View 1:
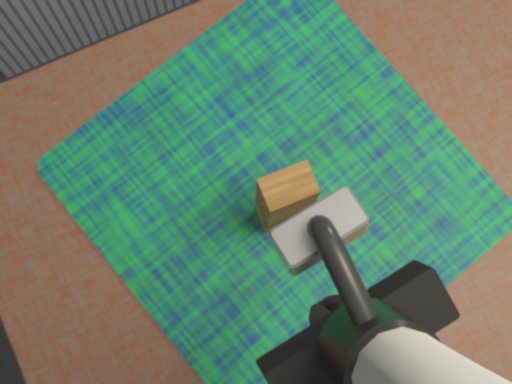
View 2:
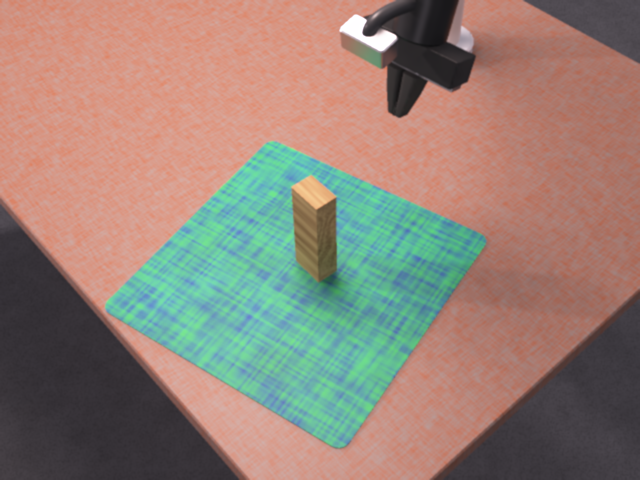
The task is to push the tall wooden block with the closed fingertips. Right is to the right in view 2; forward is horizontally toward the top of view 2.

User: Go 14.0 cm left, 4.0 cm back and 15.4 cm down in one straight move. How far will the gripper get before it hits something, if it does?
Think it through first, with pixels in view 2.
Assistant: Path of the gripper's tip: [397, 113] to [268, 242]
Height above the table: 18.6 cm to 3.3 cm
After 12.1 cm, a finger hits the tall wooden block at [311, 189].
Answer: About 12.1 cm
